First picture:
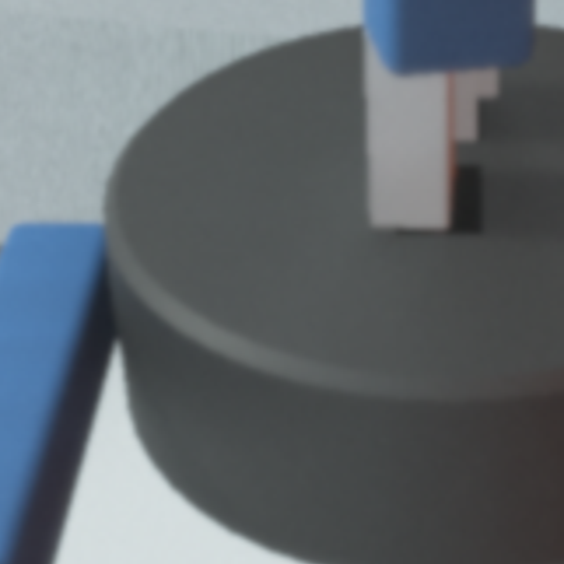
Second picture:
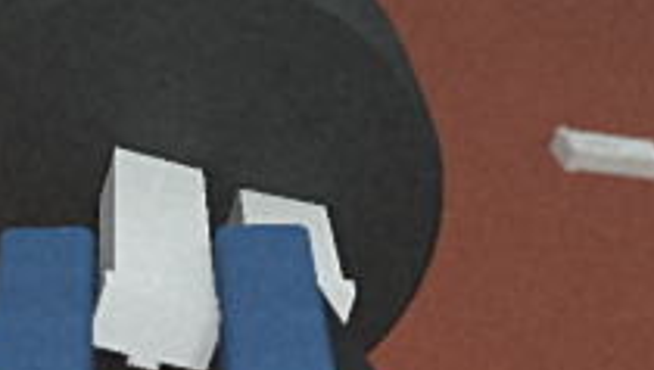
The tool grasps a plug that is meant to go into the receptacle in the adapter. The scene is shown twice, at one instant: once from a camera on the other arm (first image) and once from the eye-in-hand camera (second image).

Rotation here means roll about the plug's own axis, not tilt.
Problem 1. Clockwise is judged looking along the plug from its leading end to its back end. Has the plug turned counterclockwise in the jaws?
yes
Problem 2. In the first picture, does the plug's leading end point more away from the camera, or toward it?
away
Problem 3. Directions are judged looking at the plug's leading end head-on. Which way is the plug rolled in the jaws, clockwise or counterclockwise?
counterclockwise
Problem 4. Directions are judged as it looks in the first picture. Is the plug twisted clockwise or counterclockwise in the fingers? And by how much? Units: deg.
17° clockwise
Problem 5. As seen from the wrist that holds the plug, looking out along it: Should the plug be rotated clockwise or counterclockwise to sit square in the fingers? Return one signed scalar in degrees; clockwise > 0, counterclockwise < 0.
-17
